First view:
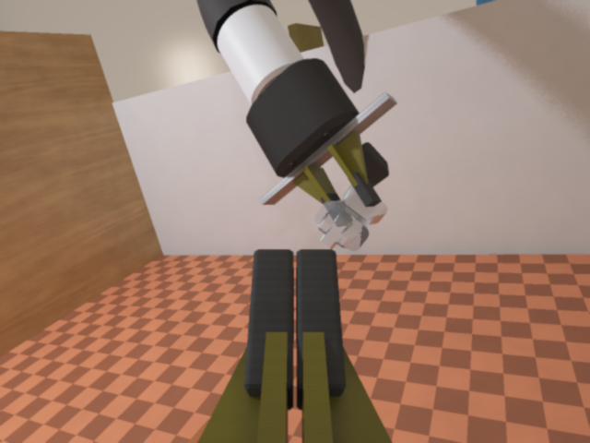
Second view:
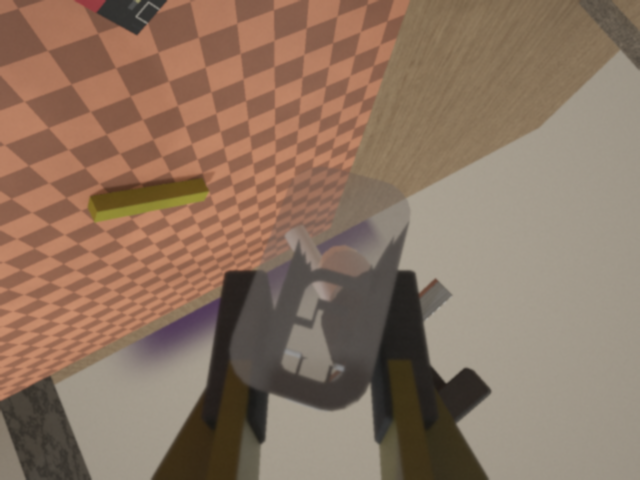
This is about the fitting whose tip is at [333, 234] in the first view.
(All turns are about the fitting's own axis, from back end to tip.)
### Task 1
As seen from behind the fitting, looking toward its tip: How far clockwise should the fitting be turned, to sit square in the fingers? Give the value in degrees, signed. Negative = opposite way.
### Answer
-17
